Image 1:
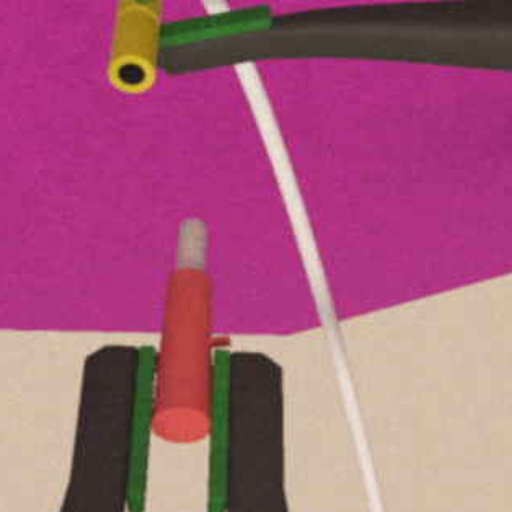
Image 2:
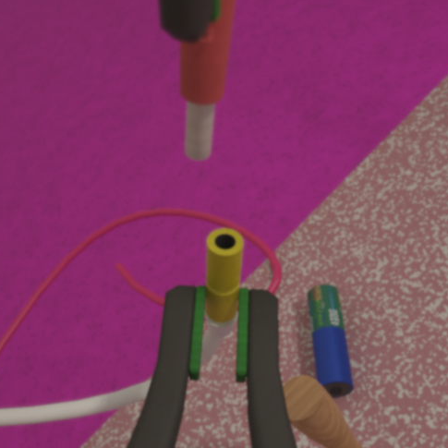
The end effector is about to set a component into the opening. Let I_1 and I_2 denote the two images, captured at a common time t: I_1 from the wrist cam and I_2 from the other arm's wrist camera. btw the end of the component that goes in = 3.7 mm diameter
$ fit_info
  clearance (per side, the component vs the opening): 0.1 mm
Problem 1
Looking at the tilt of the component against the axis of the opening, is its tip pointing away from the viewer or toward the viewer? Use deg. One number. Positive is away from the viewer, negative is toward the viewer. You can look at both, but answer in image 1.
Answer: 3
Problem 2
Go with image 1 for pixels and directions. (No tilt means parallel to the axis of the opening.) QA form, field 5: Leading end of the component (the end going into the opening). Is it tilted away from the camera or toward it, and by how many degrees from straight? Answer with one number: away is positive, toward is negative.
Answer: 3°
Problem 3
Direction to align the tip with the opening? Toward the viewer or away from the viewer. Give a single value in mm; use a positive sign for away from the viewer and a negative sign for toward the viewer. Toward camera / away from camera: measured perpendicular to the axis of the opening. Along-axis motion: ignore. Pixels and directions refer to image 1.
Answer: -1.4
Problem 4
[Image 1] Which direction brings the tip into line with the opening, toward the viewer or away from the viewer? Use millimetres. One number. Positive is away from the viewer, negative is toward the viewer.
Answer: -1.4
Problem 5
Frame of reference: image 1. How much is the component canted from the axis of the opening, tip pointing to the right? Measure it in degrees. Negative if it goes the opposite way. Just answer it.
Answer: 0
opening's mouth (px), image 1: [131, 74]
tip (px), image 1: [193, 228]
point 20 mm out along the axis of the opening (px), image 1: [120, 164]
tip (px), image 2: [197, 152]
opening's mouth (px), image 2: [225, 241]
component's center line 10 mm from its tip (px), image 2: [201, 94]
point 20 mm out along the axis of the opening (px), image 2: [229, 162]
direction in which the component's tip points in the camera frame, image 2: [-0.12, 0.63, 0.77]
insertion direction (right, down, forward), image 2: [-0.07, 0.64, 0.76]
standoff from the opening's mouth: 29.8 mm
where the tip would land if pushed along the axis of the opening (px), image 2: [197, 279]
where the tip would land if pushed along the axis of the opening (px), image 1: [200, 89]
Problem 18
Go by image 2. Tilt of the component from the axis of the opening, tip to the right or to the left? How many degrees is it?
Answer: 3 degrees left
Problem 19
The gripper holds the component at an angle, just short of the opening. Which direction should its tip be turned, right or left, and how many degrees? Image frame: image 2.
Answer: Right, 3 degrees
